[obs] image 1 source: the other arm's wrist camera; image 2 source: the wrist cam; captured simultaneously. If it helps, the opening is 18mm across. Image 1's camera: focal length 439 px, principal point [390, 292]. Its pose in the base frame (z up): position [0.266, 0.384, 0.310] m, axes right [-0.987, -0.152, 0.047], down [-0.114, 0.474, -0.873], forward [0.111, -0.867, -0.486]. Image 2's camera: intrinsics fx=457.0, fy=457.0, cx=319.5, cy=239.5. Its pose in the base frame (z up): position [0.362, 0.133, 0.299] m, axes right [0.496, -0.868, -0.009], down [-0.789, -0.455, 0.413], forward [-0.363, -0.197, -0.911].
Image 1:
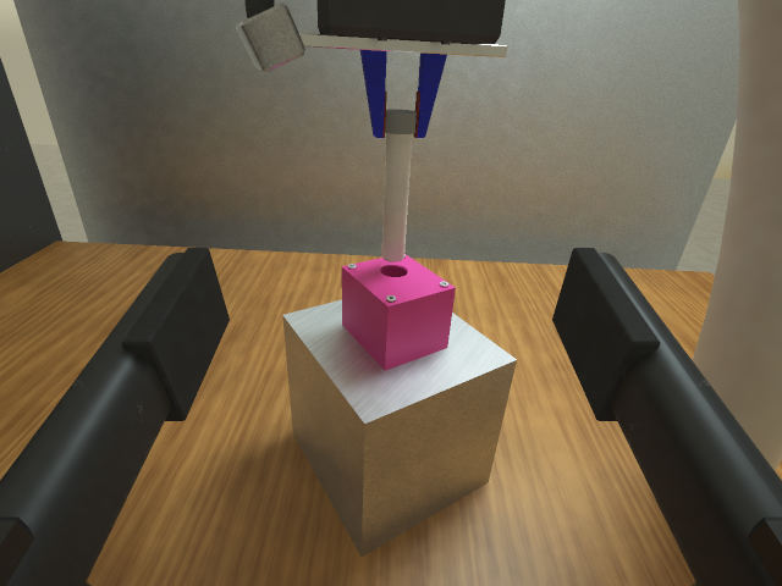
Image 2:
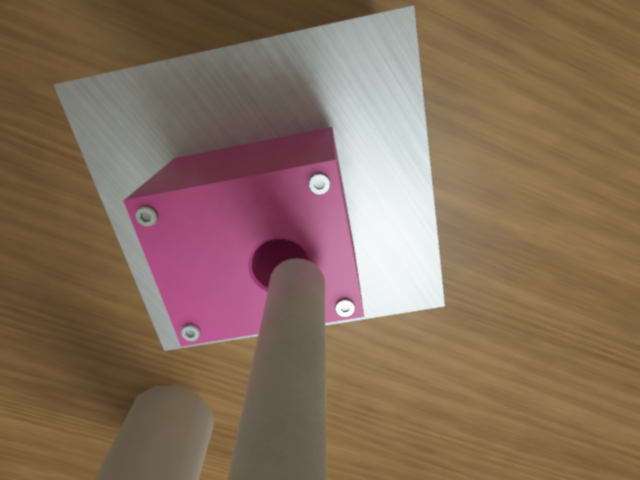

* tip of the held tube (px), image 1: [393, 257]
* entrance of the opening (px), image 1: [394, 270]
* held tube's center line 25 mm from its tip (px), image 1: [394, 223]
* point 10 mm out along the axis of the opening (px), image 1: [394, 257]
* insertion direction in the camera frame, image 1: [-0.05, 0.87, 0.49]
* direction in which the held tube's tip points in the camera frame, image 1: [-0.04, 0.87, 0.48]
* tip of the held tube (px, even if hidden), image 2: [297, 281]
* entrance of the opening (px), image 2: [280, 266]
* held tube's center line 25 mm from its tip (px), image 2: [292, 333]
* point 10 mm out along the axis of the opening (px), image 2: [277, 283]
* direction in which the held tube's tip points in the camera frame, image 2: [0.01, -0.41, 0.91]
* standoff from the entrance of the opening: 7.2 mm
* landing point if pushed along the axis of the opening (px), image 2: [299, 269]
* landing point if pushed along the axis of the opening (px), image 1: [392, 267]

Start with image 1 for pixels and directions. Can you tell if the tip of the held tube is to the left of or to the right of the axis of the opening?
left

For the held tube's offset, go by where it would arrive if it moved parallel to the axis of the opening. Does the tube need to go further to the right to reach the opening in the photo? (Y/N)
Y

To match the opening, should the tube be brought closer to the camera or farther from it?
Closer

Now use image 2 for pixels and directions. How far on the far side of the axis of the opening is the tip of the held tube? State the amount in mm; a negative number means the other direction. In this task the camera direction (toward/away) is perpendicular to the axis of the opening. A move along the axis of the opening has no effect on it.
0.0
